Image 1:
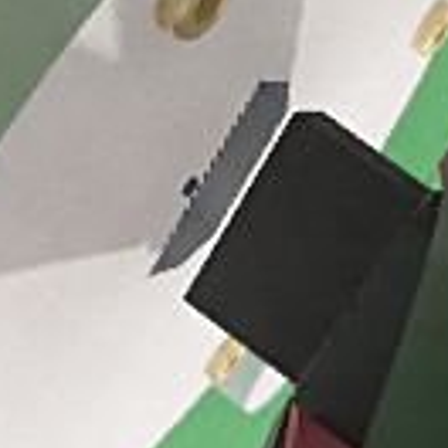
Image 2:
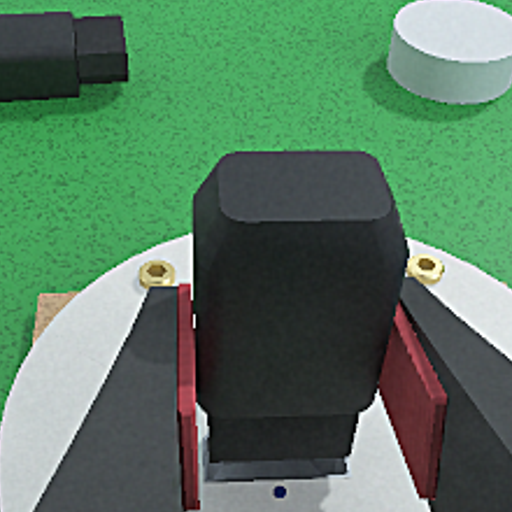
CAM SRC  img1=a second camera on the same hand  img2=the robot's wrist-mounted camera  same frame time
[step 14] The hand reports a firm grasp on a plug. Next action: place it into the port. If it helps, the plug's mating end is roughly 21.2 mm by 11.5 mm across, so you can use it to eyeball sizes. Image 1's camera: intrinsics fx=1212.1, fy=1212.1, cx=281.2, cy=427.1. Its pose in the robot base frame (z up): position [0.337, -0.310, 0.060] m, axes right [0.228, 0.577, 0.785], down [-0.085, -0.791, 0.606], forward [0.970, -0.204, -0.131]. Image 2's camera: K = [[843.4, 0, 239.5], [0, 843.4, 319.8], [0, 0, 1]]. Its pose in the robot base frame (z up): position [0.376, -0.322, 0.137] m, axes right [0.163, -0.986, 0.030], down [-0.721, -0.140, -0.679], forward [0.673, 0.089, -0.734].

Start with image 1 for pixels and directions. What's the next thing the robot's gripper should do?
It's lined up and straight, so push it straight in.
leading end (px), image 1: (258,202)
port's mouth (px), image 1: (226,178)
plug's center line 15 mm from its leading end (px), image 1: (380,293)
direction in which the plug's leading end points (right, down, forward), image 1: [-0.78, -0.61, 0.13]
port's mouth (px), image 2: (274,444)
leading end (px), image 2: (276,429)
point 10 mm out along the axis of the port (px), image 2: (278,406)
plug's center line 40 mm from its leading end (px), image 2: (296,235)
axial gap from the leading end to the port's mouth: 4 mm
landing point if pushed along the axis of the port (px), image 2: (274,444)
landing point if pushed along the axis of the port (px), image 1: (226,178)
